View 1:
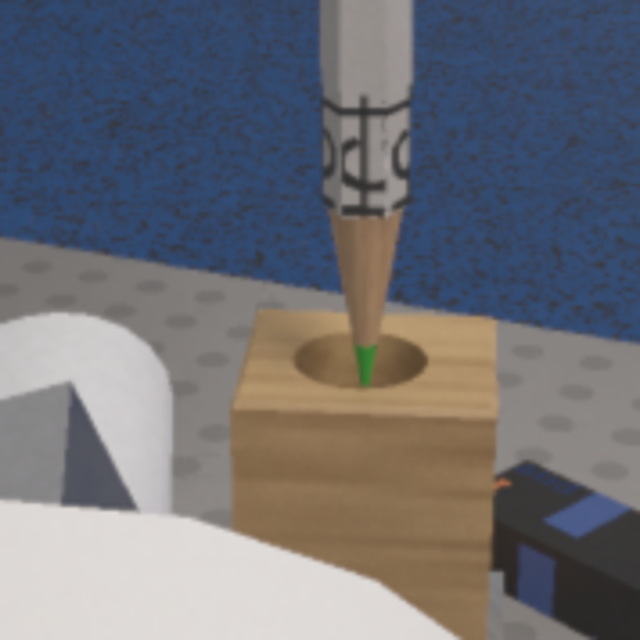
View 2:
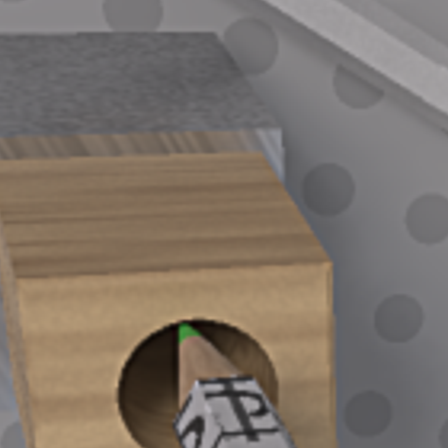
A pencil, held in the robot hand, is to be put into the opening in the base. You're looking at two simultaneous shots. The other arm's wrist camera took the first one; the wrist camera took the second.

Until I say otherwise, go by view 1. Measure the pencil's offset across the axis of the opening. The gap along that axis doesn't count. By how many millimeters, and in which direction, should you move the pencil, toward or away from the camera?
8 mm away from the camera

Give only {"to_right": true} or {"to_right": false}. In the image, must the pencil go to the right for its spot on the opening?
{"to_right": false}

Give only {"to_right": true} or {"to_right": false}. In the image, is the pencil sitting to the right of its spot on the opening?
{"to_right": true}
